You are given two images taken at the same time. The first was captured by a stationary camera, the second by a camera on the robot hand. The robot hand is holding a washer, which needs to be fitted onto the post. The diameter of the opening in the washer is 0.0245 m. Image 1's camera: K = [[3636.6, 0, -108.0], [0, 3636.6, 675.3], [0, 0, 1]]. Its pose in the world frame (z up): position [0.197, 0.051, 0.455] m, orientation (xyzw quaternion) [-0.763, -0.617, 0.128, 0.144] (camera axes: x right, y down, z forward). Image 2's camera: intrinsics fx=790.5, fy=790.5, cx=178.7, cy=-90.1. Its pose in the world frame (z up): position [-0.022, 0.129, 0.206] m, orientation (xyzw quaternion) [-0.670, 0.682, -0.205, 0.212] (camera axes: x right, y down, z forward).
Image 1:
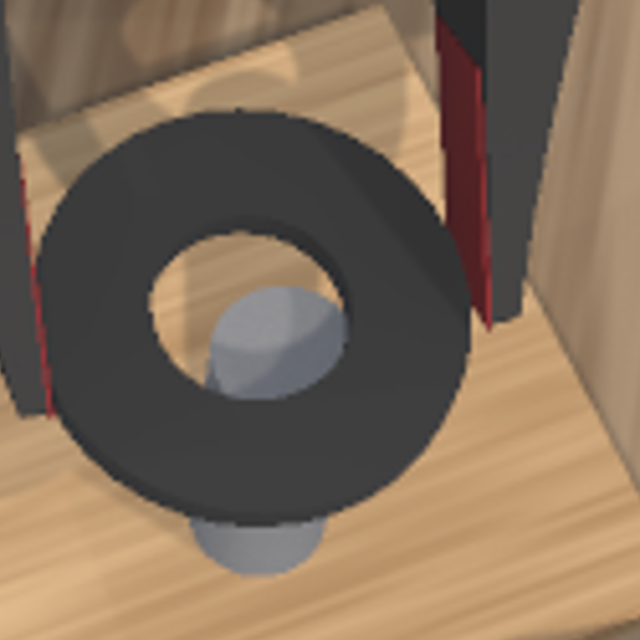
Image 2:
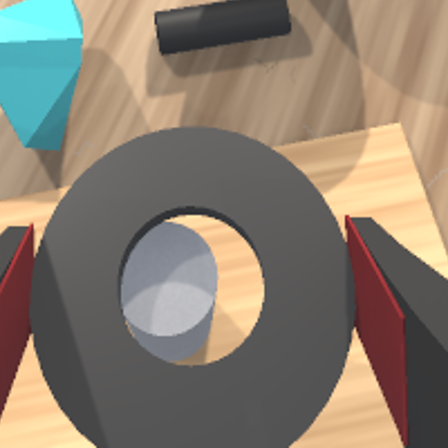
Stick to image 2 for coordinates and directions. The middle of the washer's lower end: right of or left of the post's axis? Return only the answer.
Right

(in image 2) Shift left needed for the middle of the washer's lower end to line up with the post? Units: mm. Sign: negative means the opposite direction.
4.7

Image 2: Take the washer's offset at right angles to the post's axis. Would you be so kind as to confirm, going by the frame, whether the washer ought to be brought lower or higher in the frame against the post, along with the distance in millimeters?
Higher, 2.6 mm

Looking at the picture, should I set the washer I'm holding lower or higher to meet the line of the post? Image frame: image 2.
higher

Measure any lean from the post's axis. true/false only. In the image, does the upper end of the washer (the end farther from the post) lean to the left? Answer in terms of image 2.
true

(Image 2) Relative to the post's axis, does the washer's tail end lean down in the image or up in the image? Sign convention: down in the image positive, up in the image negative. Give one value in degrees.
-3.5
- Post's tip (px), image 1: (285, 353)
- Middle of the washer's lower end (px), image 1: (246, 324)
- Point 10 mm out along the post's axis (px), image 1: (292, 315)
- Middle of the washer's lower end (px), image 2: (192, 288)
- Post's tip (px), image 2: (165, 276)
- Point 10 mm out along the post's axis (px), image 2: (163, 265)
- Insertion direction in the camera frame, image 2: [0.01, 0.56, 0.83]
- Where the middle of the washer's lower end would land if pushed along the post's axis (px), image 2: (192, 292)
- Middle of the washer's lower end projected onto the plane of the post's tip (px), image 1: (243, 341)

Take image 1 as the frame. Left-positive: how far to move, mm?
-5.4 mm
